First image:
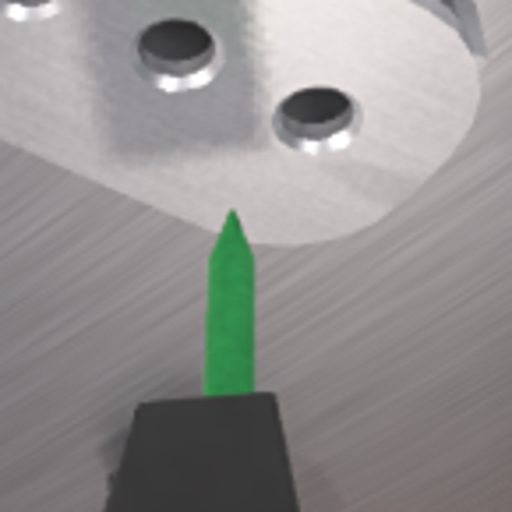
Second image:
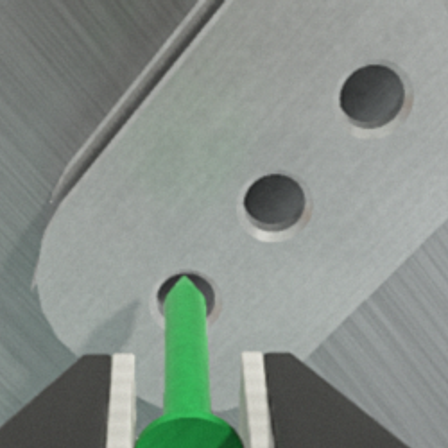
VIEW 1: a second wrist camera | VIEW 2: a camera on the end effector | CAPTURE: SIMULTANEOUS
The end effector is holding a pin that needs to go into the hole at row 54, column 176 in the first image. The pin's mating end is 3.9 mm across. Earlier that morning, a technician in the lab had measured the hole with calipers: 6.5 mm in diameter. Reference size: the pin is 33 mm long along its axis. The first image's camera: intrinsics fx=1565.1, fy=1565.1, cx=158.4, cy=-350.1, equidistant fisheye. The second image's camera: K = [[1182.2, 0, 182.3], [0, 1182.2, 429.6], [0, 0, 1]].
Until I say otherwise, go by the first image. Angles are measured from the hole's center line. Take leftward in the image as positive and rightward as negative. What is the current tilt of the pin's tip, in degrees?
-2°
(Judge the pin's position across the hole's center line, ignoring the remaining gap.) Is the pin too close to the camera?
No.
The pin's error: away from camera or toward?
Away from the camera.
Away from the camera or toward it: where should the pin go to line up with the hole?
Toward it
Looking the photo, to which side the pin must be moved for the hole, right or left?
Left
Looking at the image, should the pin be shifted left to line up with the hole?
Yes
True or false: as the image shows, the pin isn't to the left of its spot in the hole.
True
